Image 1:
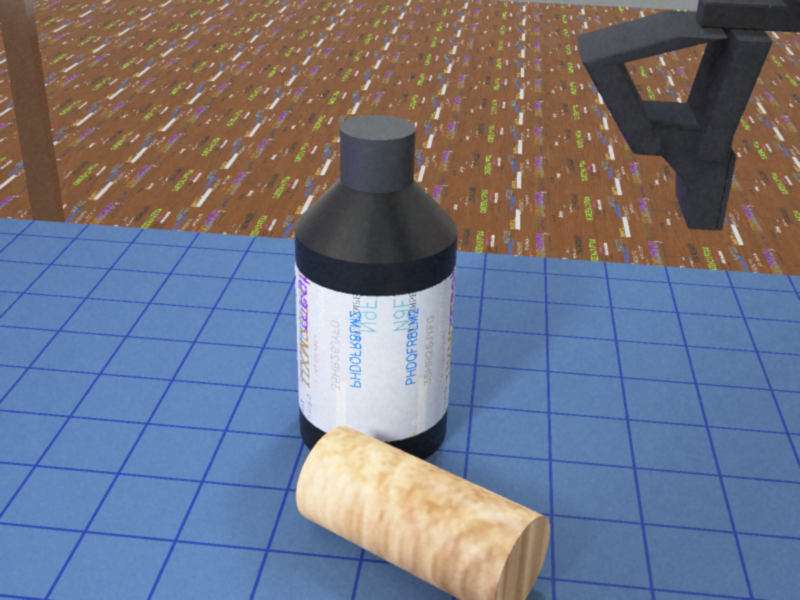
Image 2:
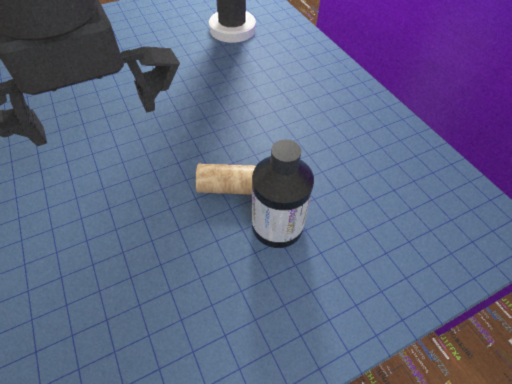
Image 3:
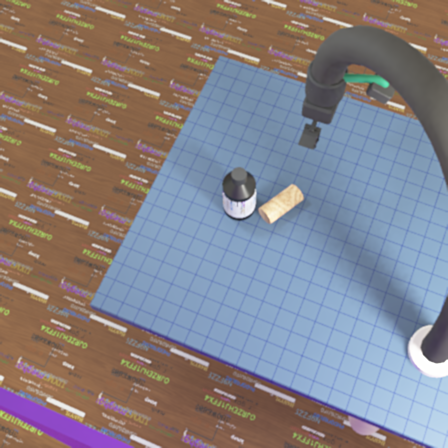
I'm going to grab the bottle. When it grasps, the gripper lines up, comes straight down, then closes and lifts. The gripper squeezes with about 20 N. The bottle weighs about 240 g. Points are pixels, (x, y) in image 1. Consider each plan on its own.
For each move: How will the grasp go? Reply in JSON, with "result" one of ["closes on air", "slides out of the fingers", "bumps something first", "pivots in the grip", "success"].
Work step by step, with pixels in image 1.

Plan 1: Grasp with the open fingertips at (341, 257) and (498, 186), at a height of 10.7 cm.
Way in: clear.
The fingers overlap it by 0.5 cm from their tips.
They meet a corner or a slope.
That's too steep for friction to hold.
Answer: {"result": "slides out of the fingers"}

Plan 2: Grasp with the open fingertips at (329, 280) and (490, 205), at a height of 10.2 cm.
Way in: clear.
The fingers overlap it by 0.7 cm from their tips.
They meet a corner or a slope.
That's too steep for friction to hold.
Answer: {"result": "slides out of the fingers"}

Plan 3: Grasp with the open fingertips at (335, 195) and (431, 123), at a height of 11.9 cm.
Way in: clear.
The fingers overlap it by 1.6 cm from their tips.
Width at the pads: 2.8 cm
Once gripped, the pads press on it head-on.
Weight: about 240 g
Center of mass: (374, 314), 0.2 cm horizontally from the middle of where it's gripped
The pads can hold that.
Answer: {"result": "success"}

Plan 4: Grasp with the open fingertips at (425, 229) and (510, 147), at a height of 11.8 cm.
Way in: clear.
Between the pads: nothing. They close 1.2 cm to the side of it.
Answer: {"result": "closes on air"}

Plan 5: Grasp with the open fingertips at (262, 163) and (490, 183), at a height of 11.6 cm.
Way in: clear.
The fingers overlap it by 1.9 cm from their tips.
Width at the pads: 2.7 cm
Once gripped, the pads press on it head-on.
Weight: about 240 g
Center of mass: (374, 314), 0.2 cm horizontally from the middle of where it's gripped
The pads can hold that.
Answer: {"result": "success"}

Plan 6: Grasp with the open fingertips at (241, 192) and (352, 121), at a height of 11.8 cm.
Way in: clear.
Between the pads: nothing. They close 0.7 cm to the side of it.
Answer: {"result": "closes on air"}
